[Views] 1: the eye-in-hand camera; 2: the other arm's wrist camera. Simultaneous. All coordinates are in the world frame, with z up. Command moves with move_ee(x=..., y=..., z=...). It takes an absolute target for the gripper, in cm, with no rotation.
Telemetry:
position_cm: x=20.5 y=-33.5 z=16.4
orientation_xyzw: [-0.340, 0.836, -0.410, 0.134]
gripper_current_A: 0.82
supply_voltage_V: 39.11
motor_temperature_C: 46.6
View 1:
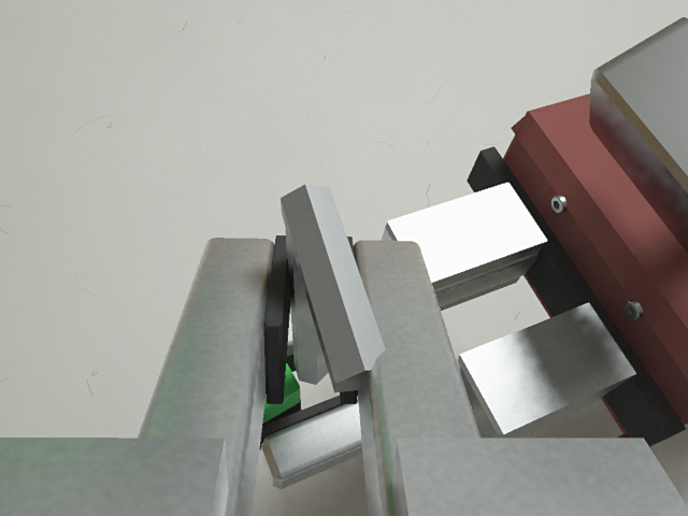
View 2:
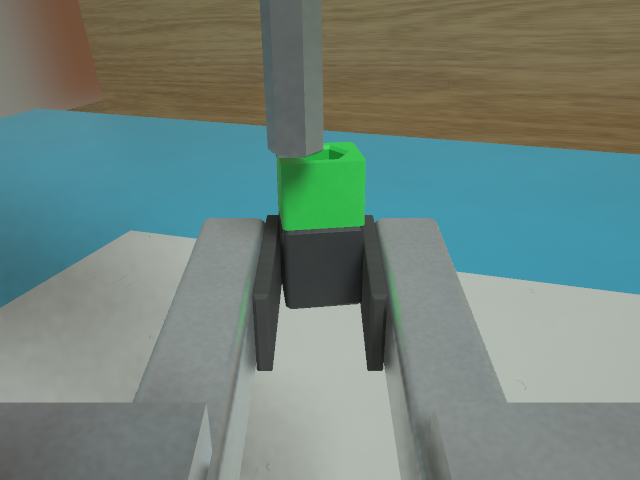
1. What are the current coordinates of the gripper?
x=20.5 y=-33.5 z=16.4
